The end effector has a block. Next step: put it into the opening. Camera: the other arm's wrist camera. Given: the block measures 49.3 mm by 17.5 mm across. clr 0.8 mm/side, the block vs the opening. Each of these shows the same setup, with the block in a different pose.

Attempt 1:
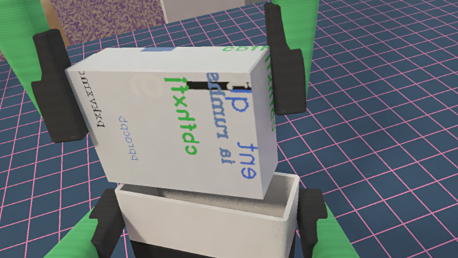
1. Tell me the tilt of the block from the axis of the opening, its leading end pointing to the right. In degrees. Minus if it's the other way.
4

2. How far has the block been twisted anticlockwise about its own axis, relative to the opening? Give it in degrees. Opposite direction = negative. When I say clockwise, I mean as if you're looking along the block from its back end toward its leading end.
-1

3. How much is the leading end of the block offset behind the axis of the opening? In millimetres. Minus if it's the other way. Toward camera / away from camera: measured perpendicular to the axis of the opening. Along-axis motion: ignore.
1.5

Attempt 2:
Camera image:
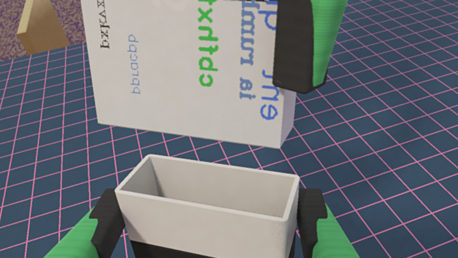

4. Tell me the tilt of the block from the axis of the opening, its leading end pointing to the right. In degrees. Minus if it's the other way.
-5

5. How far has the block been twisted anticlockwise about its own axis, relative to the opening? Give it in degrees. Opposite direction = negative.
0

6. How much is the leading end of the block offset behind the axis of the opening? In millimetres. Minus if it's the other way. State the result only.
-2.3

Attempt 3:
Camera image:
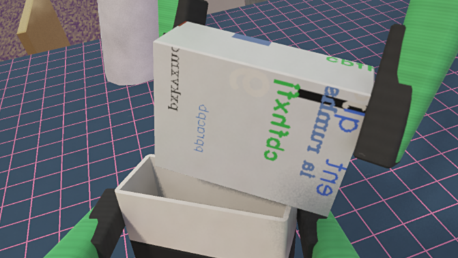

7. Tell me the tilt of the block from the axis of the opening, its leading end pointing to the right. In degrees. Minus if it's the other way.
-10

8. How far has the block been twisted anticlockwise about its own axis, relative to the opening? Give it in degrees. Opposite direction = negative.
1

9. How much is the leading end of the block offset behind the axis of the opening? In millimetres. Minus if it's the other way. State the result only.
-4.8

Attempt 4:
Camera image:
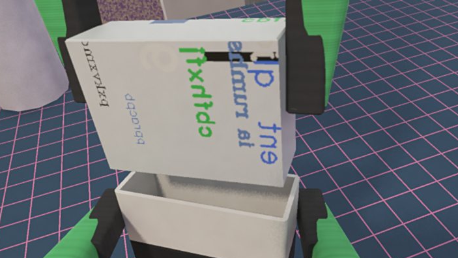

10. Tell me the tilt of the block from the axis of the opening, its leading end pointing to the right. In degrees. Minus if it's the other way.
3

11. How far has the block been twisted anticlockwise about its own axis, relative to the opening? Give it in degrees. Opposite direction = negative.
0

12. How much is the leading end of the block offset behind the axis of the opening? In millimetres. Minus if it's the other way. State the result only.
-4.4

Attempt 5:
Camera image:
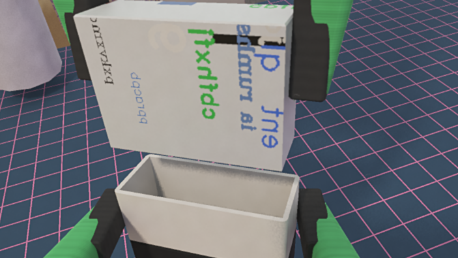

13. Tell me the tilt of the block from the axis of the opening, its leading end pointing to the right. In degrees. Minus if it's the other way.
0

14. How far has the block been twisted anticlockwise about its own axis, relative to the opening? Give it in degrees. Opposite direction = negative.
0

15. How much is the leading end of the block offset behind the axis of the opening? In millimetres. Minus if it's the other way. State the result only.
0.0

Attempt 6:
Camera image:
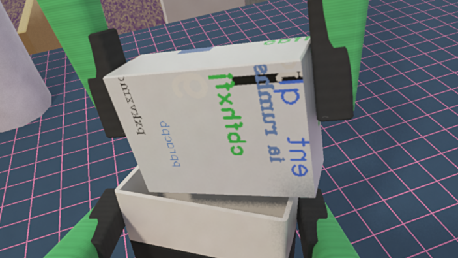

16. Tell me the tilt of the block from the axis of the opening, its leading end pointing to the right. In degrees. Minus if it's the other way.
8

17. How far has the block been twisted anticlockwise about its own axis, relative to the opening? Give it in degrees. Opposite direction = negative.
0

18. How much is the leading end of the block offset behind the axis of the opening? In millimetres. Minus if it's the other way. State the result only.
-4.5

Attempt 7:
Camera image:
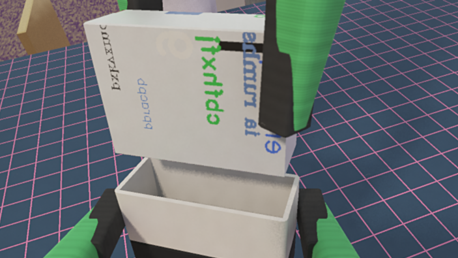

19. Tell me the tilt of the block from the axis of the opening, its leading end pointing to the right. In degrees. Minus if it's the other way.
-1

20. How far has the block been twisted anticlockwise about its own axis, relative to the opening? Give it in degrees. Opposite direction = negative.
0

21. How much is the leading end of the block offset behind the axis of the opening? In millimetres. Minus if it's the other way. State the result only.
0.1

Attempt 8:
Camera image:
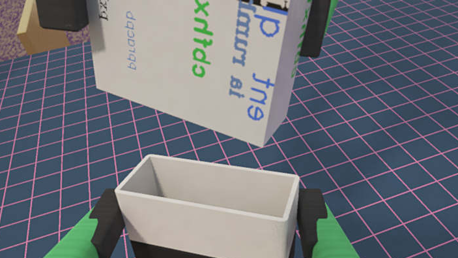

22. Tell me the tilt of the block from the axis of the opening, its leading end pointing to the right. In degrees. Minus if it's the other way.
-9

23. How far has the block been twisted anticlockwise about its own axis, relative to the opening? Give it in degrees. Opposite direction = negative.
-8

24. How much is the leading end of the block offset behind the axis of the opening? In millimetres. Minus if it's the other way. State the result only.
2.7
